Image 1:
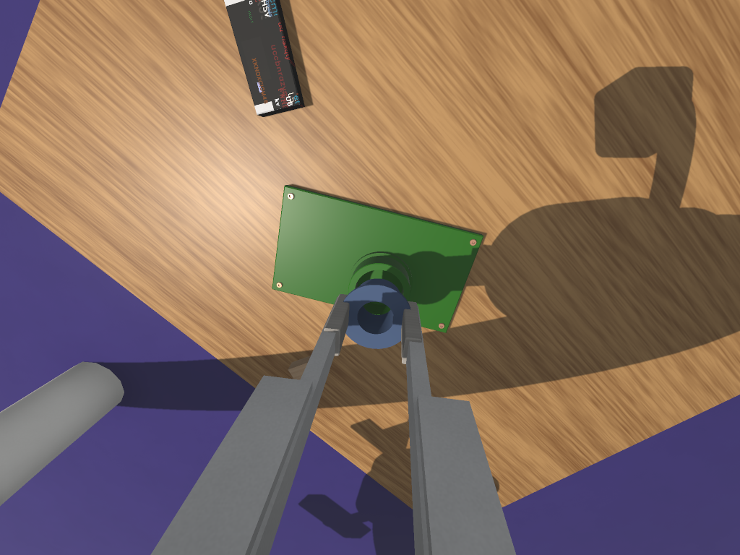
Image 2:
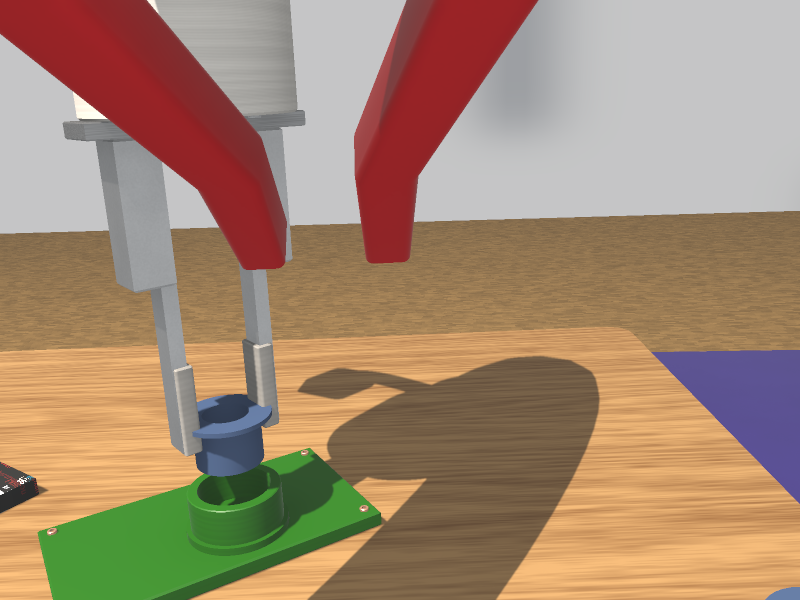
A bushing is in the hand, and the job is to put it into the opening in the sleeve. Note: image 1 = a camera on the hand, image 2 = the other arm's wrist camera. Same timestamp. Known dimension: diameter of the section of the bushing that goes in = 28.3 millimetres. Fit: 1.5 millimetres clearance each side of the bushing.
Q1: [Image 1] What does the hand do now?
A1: It's lined up and straight, so guide it straight in.
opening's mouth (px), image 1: (379, 293)
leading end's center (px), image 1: (377, 300)
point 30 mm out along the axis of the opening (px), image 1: (375, 315)
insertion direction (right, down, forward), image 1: [0.09, -0.35, 0.93]
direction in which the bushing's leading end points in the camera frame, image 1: [0.09, -0.36, 0.93]
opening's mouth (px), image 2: (234, 485)
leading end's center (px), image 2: (230, 459)
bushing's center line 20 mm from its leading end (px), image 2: (225, 416)
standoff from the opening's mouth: 12.4 mm
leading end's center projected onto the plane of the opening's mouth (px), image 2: (233, 484)
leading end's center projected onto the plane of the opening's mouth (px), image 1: (379, 292)
